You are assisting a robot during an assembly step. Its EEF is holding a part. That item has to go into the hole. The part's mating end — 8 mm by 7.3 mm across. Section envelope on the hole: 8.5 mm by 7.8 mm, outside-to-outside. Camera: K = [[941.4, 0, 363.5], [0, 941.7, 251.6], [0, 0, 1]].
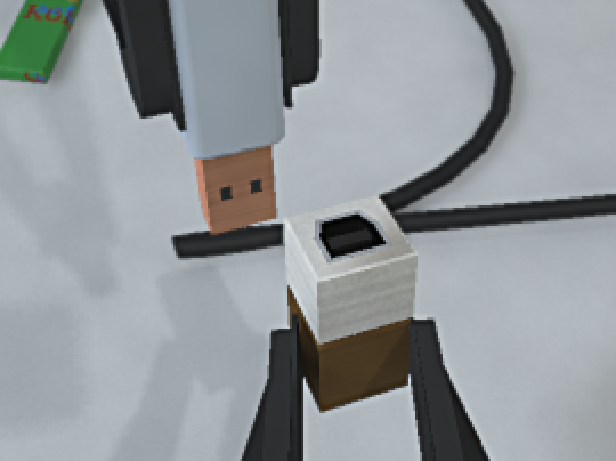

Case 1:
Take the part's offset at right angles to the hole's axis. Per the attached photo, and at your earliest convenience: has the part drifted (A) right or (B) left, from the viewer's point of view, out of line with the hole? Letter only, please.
B
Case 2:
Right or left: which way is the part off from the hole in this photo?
It's off to the left.
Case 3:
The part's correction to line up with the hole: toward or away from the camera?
Away
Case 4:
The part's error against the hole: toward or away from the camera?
Toward
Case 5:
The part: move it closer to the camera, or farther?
Farther
